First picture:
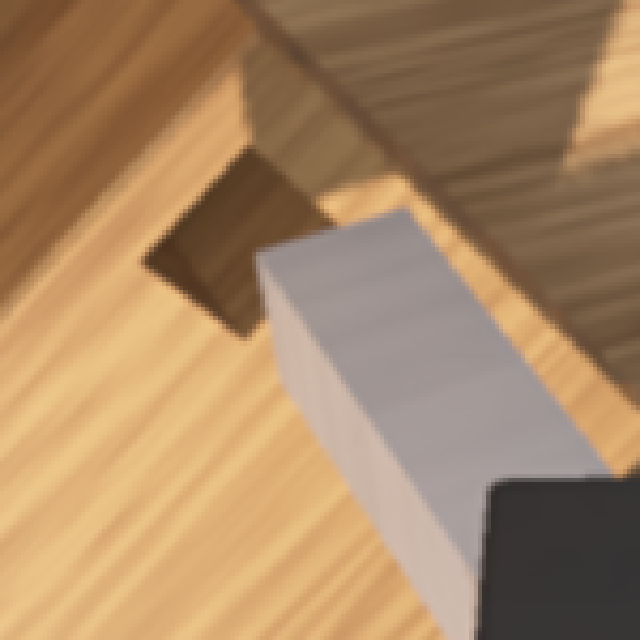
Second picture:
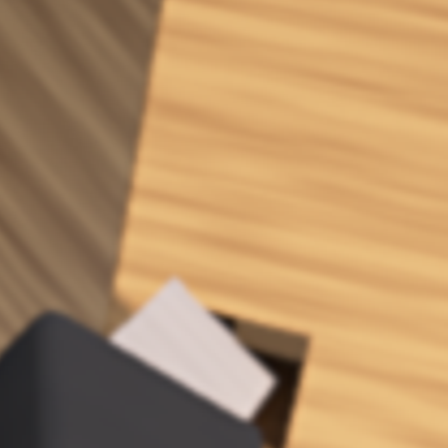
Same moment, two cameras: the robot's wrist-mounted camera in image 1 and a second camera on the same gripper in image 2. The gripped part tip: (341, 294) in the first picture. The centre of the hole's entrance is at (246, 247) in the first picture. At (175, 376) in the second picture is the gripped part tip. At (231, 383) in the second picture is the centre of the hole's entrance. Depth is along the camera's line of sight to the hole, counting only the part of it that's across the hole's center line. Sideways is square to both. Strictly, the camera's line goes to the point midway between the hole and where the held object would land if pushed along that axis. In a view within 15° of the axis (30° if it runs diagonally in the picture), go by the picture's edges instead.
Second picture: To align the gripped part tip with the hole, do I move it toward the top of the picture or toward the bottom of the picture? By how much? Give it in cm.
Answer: Down, 0.34 cm

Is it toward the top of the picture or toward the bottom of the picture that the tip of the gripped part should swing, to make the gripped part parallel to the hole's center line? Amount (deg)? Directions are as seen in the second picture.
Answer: Up, 1.1°

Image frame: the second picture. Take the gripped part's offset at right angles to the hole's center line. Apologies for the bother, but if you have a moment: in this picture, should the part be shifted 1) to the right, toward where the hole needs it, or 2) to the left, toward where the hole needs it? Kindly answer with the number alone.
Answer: 1

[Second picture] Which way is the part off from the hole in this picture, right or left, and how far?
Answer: Left, 3.1 mm

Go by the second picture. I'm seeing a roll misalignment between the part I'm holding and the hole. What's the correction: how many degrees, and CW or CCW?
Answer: 33.6° CCW

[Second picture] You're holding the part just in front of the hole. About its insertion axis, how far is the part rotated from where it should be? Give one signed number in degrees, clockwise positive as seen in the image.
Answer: +33.6°
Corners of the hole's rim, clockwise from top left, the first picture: (248, 142), (349, 232), (244, 342), (137, 262)
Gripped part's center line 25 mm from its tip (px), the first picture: (472, 480)
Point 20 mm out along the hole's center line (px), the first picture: (342, 377)
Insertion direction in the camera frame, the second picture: [0.37, -0.42, 0.83]
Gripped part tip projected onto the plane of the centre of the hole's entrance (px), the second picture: (203, 347)
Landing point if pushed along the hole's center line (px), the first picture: (295, 235)

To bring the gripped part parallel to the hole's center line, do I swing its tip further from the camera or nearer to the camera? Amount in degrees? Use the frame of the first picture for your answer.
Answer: Further, 1.8°
